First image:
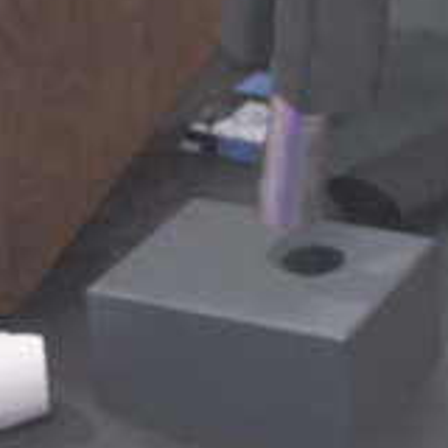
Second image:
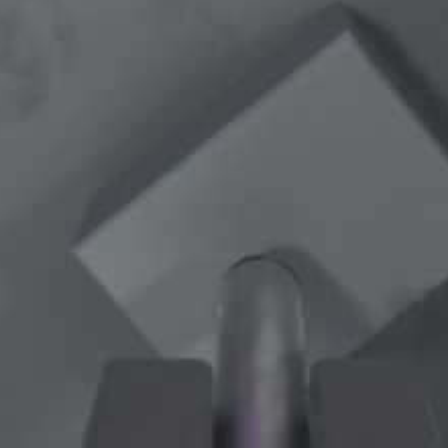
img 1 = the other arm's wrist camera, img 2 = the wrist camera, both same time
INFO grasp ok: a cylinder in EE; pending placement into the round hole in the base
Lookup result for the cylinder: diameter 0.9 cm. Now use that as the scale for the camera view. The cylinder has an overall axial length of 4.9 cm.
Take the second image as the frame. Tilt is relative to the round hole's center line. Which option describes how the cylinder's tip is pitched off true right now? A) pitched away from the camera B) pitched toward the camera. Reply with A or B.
B
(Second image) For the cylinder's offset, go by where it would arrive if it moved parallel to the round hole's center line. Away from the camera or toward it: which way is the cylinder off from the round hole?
toward
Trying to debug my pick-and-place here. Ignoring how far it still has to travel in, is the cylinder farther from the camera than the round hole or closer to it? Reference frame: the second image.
Closer
